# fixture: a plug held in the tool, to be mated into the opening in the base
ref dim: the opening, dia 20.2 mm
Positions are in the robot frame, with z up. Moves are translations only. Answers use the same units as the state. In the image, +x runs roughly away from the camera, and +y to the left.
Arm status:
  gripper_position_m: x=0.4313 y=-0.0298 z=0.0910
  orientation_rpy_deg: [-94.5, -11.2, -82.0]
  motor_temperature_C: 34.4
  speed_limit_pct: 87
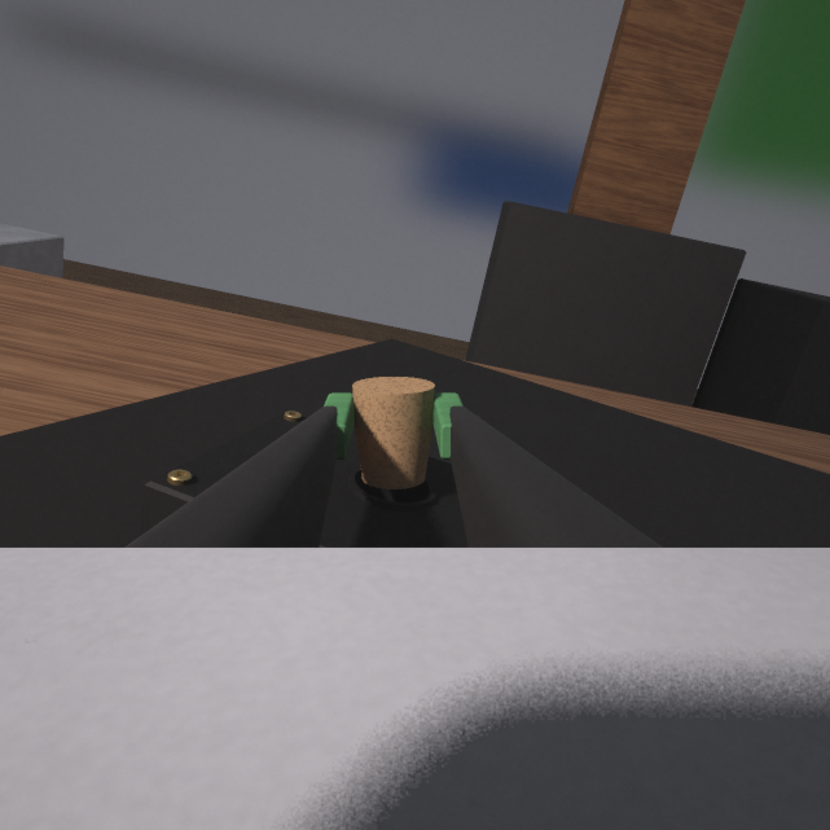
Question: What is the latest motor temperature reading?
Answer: 34.4 C
